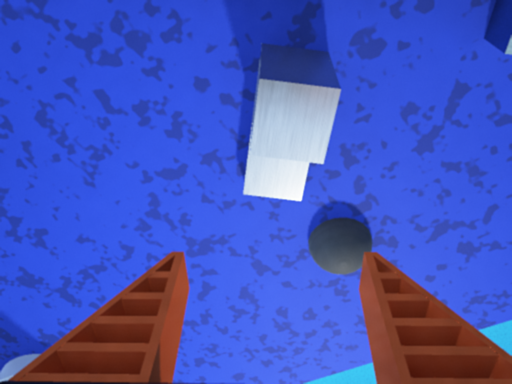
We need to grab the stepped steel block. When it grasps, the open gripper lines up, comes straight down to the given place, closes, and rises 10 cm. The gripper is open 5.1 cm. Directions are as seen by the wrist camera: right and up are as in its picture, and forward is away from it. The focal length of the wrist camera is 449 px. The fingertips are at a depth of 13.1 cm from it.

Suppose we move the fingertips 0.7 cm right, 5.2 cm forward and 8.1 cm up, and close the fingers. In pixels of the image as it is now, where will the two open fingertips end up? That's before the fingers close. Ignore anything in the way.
(222, 50) and (347, 48)

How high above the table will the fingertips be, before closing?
2.5 cm

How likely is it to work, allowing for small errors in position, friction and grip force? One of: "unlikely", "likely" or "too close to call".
too close to call

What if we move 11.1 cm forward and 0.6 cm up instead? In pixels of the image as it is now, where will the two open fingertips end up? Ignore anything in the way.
(218, 223) and (312, 223)
